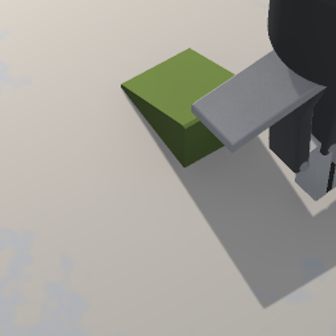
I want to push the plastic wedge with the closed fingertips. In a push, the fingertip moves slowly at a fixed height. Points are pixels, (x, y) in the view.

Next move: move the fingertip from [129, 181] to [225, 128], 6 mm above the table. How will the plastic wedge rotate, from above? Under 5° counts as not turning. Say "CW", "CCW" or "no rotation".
CCW
